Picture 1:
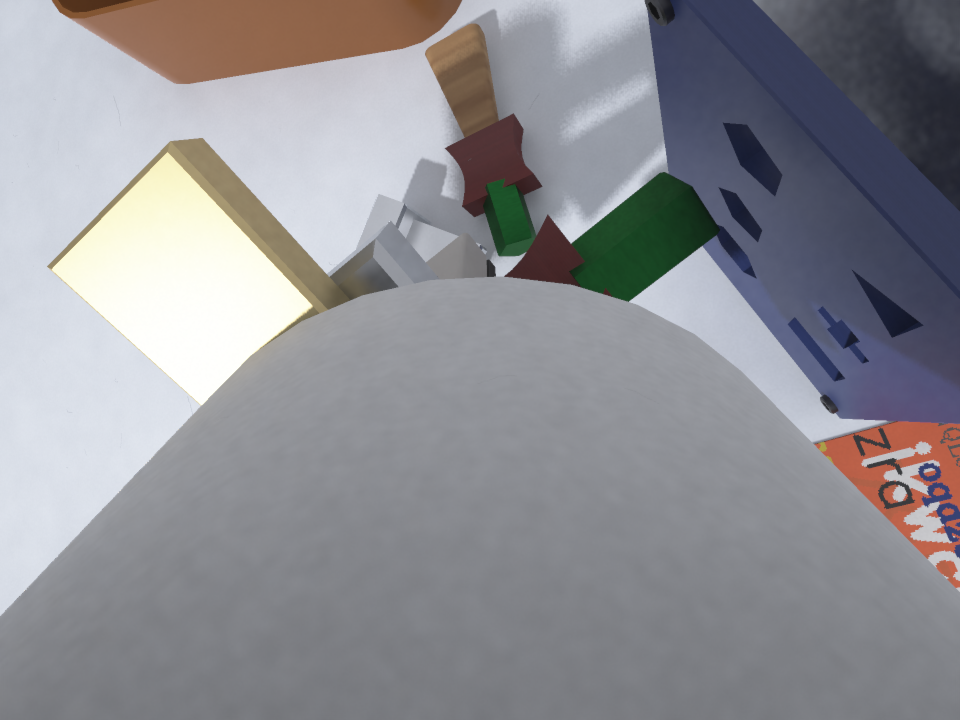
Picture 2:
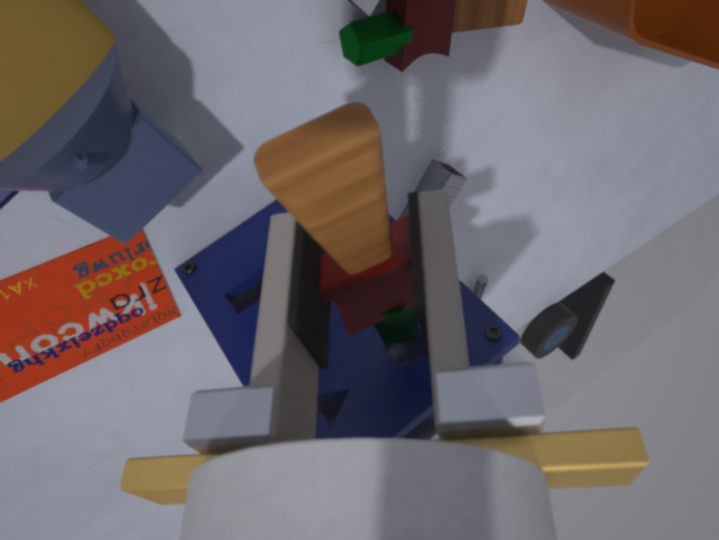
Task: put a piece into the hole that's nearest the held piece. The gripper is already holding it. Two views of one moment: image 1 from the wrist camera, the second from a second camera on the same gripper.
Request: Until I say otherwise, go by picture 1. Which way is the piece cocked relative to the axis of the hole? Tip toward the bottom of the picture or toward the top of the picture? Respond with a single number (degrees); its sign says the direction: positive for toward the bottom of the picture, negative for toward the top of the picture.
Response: -2.1

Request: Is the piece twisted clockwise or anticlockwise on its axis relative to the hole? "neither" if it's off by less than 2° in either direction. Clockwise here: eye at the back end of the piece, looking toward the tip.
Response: clockwise

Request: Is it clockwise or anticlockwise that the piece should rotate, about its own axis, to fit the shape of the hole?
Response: anticlockwise

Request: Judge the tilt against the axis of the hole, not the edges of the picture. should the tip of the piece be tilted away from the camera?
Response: no

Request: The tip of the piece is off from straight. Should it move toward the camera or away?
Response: toward

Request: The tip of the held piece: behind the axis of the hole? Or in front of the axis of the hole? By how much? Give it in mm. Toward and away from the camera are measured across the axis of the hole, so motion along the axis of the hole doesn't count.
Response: behind, 2 mm
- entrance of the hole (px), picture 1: (752, 157)
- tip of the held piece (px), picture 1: (691, 205)
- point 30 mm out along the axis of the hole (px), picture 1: (596, 270)
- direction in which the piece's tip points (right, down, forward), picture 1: [0.78, -0.61, -0.17]
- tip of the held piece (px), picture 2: (398, 324)
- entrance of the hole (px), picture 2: (407, 344)
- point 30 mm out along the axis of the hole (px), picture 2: (390, 297)
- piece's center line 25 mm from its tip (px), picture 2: (381, 289)
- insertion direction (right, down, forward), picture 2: [0.23, 0.54, 0.81]
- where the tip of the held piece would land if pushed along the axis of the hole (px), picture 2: (404, 341)
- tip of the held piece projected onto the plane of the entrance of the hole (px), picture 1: (752, 161)
